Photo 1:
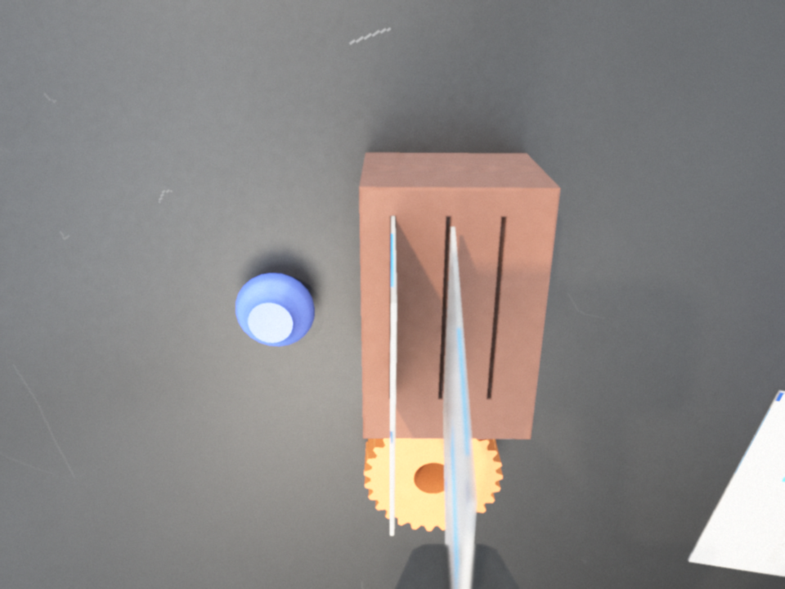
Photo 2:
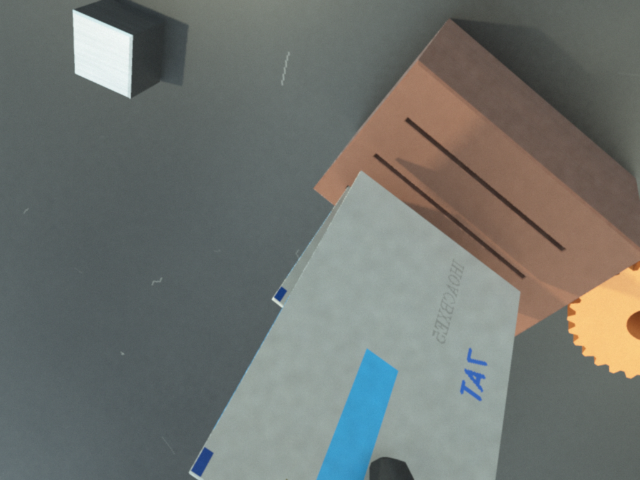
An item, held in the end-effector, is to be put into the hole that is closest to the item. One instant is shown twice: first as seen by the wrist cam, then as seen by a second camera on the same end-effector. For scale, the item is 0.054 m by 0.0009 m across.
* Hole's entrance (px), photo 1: (444, 314)
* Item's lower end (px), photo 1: (448, 326)
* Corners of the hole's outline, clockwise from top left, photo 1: (445, 220), (451, 220), (442, 396), (438, 396)
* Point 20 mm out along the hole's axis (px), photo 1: (450, 350)
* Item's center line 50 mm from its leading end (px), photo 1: (453, 463)
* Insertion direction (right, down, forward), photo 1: [0.00, -0.41, 0.91]
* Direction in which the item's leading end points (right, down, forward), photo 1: [0.06, -0.46, 0.89]
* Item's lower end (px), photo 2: (441, 232)
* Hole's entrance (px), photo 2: (450, 217)
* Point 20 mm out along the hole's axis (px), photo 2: (436, 258)
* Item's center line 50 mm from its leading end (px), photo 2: (393, 382)
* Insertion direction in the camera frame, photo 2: [0.36, -0.54, 0.76]
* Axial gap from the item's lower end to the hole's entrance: 9.5 mm
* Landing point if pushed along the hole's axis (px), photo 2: (448, 214)
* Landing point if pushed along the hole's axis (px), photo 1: (445, 310)

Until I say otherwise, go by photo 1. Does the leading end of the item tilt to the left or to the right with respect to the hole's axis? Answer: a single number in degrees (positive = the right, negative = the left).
4

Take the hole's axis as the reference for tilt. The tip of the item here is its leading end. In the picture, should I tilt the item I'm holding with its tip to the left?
Yes

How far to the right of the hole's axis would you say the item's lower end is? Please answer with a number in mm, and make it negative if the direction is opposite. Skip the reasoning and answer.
0.5

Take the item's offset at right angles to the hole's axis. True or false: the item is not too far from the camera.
True

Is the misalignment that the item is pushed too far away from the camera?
No

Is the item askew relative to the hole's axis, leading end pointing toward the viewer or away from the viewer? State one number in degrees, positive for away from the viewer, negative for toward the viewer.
-2

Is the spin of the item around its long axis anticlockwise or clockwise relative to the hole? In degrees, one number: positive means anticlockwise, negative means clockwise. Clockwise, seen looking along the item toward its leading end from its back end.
0

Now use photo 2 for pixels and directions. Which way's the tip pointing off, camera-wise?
Toward the camera.
